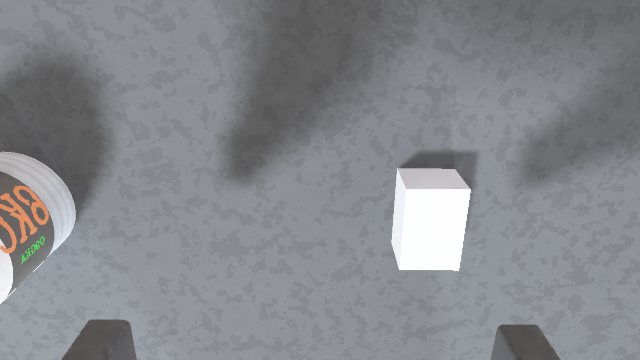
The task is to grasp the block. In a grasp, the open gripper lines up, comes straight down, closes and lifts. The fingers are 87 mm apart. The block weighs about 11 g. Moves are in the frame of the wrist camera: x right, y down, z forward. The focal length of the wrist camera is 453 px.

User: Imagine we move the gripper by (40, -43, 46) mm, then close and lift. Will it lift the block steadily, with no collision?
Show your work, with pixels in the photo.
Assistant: Open fingertips: (306, 174) and (557, 178)
Their height above the table: 8 mm
Way in: clear.
The fingers overlap it by 11 mm from their tips.
Width at the pads: 20 mm
Once gripped, the pads press on it head-on.
Weight: about 11 g
Center of mass: (427, 218), 13 mm horizontally from the middle of where it's gripped
The pads can hold that.
Answer: Yes

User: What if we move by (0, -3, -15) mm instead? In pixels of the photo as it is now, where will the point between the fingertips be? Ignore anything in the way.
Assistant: (313, 359)

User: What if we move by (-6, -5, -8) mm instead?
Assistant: (287, 340)

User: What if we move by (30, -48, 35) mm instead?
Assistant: (409, 161)

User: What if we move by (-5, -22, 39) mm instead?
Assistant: (301, 240)
